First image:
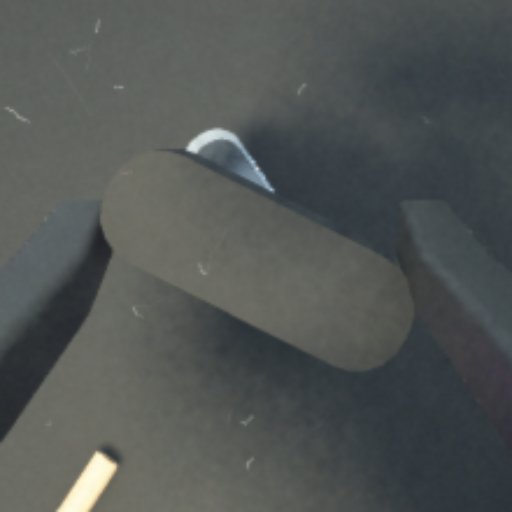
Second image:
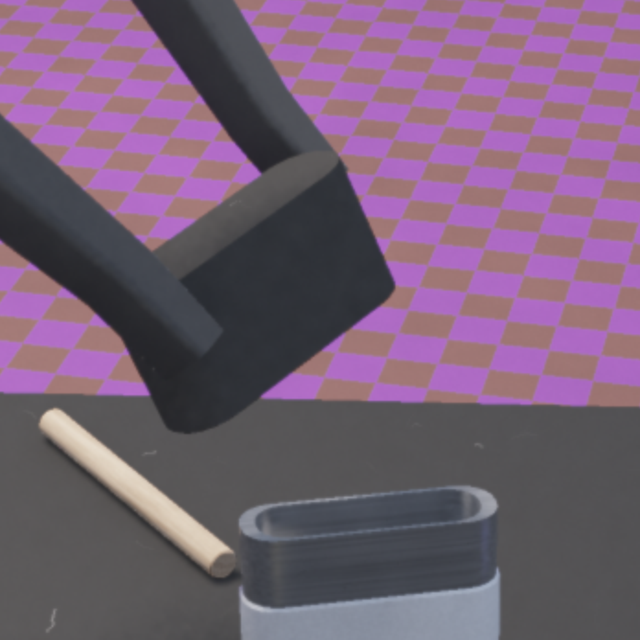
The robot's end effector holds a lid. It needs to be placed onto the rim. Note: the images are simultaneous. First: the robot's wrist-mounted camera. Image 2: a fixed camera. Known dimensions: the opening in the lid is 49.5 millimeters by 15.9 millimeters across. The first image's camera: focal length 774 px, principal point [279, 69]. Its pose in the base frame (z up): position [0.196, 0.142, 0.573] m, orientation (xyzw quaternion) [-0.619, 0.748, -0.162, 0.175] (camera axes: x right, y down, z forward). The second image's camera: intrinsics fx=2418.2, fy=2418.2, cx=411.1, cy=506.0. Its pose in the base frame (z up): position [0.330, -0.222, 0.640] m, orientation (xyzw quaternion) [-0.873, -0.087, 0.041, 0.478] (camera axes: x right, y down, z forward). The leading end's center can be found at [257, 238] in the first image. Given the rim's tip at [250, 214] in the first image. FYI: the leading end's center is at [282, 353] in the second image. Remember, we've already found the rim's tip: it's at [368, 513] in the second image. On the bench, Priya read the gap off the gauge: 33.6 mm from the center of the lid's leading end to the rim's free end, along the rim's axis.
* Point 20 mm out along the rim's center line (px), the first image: [233, 191]
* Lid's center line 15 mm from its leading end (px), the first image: [257, 249]
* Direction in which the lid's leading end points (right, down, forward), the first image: [-0.03, 0.09, 1.00]
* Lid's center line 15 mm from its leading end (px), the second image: [248, 282]
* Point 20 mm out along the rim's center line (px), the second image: [367, 416]
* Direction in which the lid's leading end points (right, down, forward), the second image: [0.37, 0.81, 0.45]
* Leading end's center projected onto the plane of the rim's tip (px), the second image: [288, 519]
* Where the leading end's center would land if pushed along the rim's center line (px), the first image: [281, 269]
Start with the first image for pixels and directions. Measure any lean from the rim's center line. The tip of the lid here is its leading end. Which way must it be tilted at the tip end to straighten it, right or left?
right
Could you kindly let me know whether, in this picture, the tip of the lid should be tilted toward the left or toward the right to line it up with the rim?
The tip should be tilted toward the right.
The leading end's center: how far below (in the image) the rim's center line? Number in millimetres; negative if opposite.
+13.1
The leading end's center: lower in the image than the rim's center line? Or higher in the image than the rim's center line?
Lower
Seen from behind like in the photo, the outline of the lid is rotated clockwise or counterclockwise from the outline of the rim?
counterclockwise
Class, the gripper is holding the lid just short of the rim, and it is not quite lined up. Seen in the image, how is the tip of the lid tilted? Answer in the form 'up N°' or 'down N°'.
up 19°
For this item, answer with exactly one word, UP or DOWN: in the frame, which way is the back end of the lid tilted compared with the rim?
DOWN
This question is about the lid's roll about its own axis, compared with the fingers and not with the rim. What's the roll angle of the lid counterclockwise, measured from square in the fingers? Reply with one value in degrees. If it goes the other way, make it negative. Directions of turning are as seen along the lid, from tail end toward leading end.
-26
